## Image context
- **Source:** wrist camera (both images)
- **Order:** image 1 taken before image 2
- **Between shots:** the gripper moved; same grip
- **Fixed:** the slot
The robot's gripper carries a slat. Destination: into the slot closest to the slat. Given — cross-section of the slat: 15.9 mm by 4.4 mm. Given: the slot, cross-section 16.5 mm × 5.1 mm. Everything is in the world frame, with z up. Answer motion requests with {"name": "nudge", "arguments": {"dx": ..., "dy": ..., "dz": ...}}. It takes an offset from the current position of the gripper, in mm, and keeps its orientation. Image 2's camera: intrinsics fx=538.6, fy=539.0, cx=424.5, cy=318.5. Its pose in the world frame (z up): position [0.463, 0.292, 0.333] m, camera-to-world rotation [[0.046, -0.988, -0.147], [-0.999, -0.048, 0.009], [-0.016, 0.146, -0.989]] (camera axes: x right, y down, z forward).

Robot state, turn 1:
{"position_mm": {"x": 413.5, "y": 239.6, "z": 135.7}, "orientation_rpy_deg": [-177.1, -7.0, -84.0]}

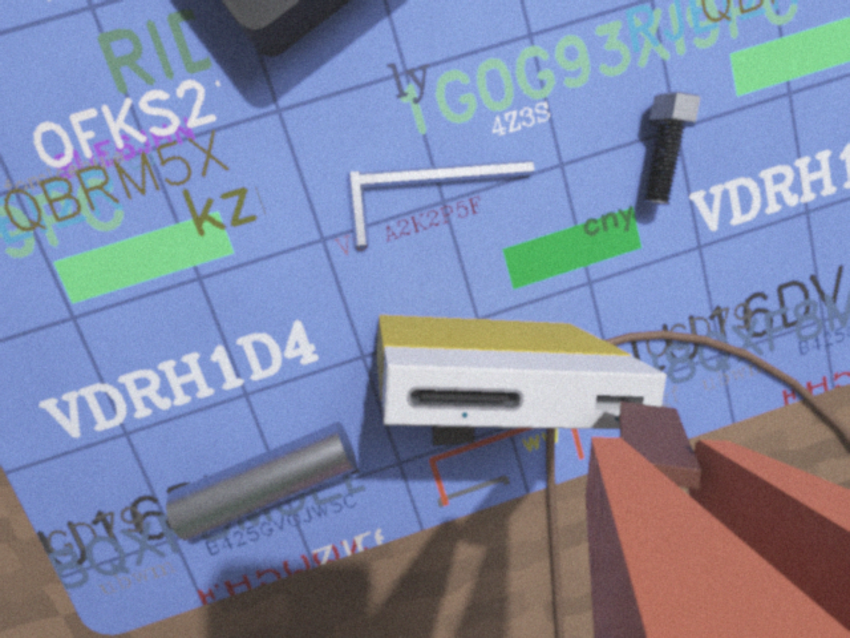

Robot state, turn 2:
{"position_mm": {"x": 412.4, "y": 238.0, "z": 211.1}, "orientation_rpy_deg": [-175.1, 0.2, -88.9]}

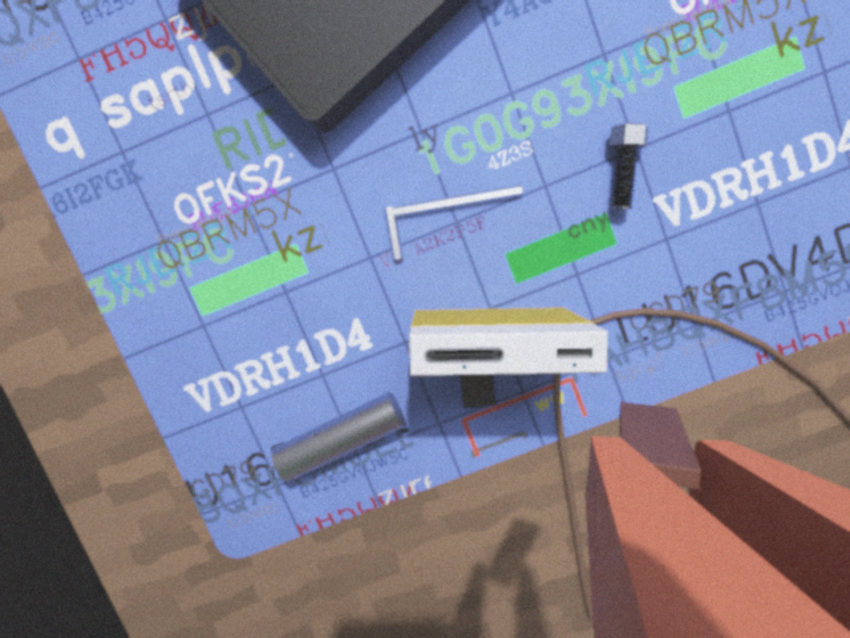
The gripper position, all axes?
{"x": 412.4, "y": 238.0, "z": 211.1}
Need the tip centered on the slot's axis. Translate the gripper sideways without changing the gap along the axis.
{"name": "nudge", "arguments": {"dx": -0.2, "dy": -0.1, "dz": 0.0}}
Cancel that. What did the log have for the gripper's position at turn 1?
{"x": 413.5, "y": 239.6, "z": 135.7}
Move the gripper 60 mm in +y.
{"name": "nudge", "arguments": {"dx": 0.0, "dy": 60.0, "dz": 0.0}}
